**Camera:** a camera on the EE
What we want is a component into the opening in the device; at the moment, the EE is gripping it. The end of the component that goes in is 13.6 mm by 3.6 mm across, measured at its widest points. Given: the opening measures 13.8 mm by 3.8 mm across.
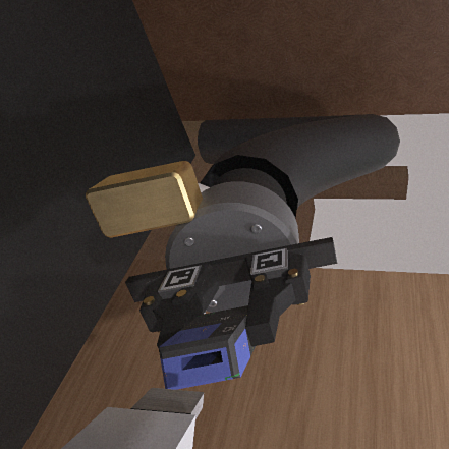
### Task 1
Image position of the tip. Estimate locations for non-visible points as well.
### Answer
x=177, y=396
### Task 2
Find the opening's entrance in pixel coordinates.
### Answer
x=201, y=360
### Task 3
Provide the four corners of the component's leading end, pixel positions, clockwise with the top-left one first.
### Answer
x=153, y=387, x=203, y=392, x=201, y=405, x=151, y=401
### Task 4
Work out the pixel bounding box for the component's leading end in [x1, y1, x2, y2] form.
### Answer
[151, 387, 203, 405]
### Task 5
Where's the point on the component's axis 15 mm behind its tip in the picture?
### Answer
x=151, y=430
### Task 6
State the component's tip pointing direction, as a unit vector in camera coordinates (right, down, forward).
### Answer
[0.00, 0.06, 1.00]
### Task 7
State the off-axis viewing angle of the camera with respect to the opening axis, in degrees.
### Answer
27
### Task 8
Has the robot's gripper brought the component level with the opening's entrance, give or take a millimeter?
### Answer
No
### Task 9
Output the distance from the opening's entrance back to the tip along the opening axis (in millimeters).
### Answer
25
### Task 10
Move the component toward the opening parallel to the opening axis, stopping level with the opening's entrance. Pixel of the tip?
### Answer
x=207, y=358
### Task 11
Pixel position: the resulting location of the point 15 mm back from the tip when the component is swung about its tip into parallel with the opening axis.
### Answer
x=149, y=431
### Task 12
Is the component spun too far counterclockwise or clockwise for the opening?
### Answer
Clockwise
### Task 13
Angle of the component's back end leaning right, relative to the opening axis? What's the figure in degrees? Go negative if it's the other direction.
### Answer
1
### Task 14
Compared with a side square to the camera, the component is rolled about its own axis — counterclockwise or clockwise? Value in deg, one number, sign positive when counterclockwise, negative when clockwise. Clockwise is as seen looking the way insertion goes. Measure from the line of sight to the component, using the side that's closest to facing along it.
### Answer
33
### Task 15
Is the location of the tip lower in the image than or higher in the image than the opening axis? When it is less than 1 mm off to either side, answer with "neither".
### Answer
neither
